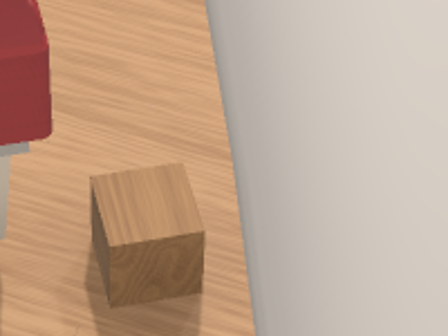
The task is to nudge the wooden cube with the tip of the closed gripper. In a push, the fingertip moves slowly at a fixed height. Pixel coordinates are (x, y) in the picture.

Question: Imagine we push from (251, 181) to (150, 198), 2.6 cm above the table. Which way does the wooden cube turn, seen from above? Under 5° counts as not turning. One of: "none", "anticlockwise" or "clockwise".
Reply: anticlockwise
